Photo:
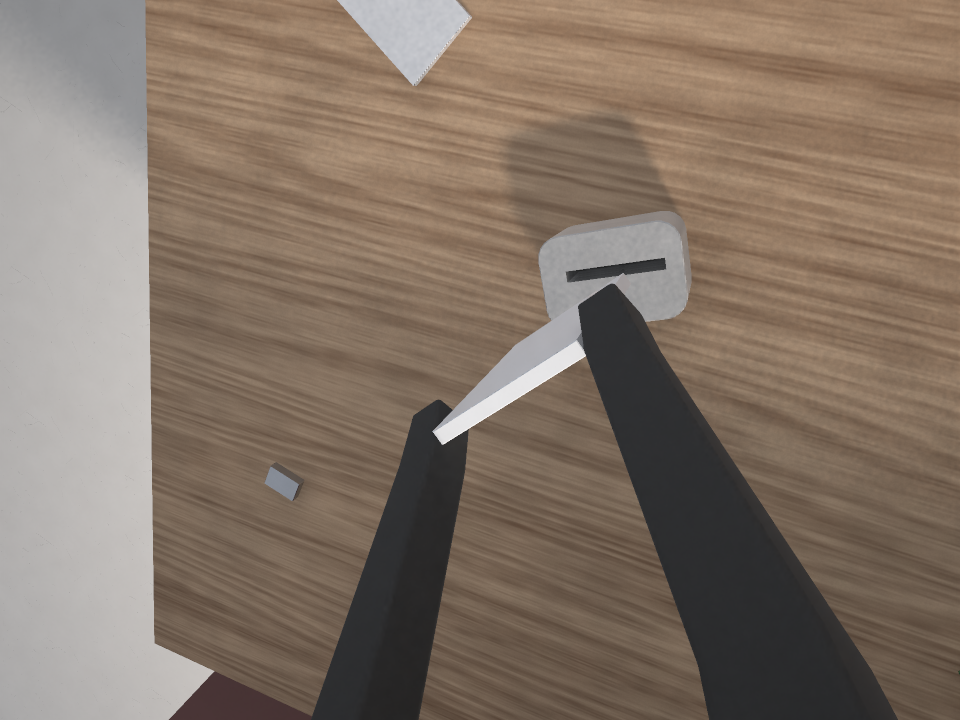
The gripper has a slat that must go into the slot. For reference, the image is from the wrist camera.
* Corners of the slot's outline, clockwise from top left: [565, 271], [664, 257], [666, 269], [567, 282]
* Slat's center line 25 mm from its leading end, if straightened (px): [552, 338]

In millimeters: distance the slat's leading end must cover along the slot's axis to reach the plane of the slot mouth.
Can't tell exactly when looking along the axis: probably 73 to 103 mm. A look from the side would help.

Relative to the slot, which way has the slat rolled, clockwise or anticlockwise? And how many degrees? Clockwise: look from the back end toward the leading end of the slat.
Anticlockwise, 27°

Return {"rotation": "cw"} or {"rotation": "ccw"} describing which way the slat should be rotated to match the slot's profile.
{"rotation": "cw"}

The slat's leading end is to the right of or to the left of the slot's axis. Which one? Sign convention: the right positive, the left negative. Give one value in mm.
-1

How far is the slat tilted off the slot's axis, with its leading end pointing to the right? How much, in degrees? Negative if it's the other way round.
0

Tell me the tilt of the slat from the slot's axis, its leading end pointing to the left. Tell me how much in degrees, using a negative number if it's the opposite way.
0
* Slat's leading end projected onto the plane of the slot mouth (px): [613, 263]
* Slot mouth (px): [614, 270]

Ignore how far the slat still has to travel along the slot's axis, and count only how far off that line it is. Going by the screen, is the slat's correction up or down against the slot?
The correction is down on the screen.

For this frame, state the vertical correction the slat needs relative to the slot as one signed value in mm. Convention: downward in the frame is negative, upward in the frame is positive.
-3 mm
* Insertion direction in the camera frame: [0.33, -0.31, 0.89]
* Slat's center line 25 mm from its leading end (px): [551, 338]
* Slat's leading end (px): [570, 315]
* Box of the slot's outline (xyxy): [565, 257, 666, 282]
